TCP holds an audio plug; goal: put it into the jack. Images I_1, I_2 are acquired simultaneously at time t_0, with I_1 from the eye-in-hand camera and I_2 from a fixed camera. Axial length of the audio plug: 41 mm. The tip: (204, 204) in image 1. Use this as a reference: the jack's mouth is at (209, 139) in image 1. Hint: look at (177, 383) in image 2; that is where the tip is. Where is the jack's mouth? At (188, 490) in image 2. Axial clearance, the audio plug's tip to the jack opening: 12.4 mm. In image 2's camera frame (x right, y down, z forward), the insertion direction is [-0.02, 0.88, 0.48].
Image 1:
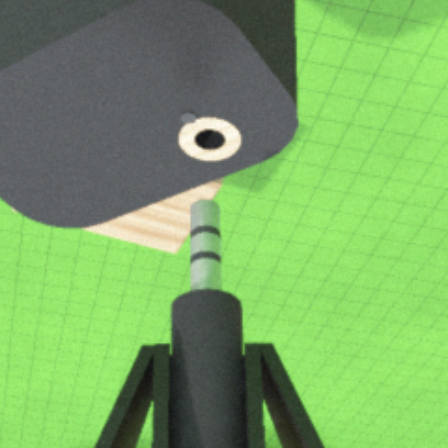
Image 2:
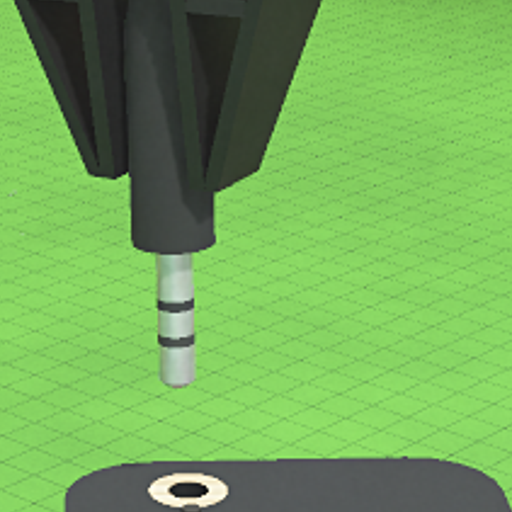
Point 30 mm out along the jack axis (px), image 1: (201, 345)
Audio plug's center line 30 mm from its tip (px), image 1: (208, 443)
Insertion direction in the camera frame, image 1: [0.03, -0.85, 0.52]
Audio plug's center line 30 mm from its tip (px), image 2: (168, 70)
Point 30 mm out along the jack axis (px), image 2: (189, 199)
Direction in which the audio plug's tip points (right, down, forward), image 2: [0.01, 0.90, 0.44]
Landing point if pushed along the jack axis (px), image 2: (177, 500)
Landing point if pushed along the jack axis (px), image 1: (208, 125)
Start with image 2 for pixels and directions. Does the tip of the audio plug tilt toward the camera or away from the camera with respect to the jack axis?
Toward
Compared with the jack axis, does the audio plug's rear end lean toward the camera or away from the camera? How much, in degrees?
Away, 2 degrees
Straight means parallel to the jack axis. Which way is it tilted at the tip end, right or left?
right
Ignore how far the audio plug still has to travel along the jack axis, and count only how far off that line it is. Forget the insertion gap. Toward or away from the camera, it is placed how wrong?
Too much toward the camera
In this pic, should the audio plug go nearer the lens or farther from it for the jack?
Farther
